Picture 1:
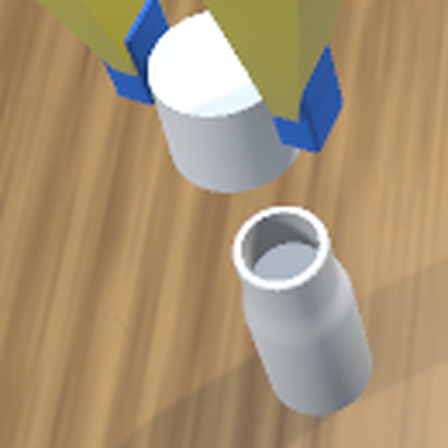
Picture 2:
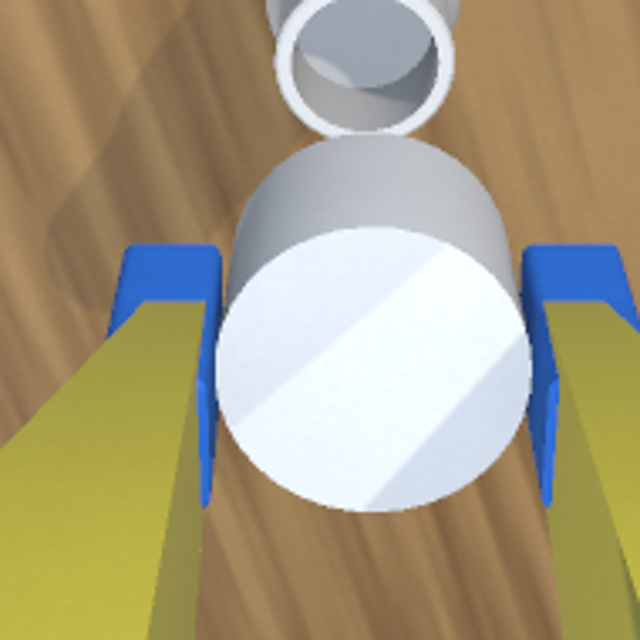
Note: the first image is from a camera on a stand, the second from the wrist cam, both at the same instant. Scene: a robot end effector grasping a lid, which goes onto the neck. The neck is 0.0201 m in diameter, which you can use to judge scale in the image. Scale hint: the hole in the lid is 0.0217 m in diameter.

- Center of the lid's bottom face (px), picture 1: (237, 139)
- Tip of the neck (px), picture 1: (280, 246)
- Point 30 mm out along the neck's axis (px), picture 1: (253, 167)
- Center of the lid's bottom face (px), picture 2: (370, 261)
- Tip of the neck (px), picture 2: (364, 64)
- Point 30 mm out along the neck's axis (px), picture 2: (368, 181)
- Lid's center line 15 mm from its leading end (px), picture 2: (372, 334)
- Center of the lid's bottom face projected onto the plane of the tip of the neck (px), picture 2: (364, 80)
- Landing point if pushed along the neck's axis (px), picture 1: (276, 254)

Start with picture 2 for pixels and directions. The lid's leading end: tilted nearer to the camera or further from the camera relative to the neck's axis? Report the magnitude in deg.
5° further

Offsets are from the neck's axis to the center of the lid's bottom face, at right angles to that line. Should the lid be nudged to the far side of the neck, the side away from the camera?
No

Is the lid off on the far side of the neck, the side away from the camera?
Yes

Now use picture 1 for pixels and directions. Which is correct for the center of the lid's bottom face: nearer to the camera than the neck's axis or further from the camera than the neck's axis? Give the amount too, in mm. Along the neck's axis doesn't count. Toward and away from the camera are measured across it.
1 mm nearer

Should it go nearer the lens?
No

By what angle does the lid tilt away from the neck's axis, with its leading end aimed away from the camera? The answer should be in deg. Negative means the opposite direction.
-4
